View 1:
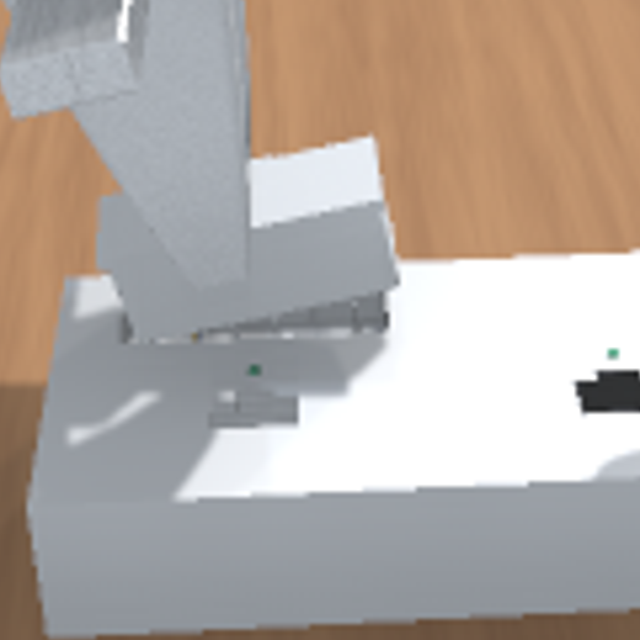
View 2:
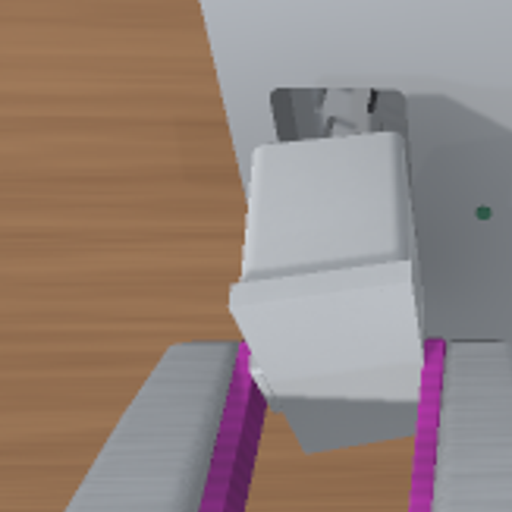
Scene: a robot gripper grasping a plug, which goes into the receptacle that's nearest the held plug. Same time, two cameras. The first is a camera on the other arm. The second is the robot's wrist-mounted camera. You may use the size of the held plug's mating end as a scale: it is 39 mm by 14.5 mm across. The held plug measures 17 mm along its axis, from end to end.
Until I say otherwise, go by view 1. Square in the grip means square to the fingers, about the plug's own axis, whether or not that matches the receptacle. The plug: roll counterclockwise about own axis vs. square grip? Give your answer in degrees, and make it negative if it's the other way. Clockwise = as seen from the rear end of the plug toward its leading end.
-0.5

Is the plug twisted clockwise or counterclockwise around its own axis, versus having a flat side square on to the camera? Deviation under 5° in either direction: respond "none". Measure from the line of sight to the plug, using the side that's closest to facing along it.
Clockwise

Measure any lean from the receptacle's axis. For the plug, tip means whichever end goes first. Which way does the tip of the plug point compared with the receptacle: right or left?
Right

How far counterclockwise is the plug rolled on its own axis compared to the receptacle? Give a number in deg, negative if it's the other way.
0.4

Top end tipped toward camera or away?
toward

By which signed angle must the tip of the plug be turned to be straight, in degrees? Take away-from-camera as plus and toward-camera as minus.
-8.6°

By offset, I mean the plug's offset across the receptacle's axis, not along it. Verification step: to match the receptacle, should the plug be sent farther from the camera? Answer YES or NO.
YES

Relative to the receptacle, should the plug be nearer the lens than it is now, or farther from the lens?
Farther
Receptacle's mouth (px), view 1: (254, 312)
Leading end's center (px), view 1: (266, 285)
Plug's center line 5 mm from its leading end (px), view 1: (257, 260)
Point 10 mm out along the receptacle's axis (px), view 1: (250, 253)
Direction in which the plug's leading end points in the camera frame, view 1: [0.22, 0.71, 0.66]
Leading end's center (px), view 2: (350, 232)
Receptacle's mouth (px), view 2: (352, 211)
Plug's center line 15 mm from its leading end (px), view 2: (350, 364)
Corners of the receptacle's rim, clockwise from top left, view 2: (267, 87), (405, 89), (421, 310), (310, 310)
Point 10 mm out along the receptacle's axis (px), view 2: (336, 280)
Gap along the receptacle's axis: 4.9 mm
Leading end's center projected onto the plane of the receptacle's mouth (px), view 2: (358, 199)
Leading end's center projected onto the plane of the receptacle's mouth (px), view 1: (268, 314)
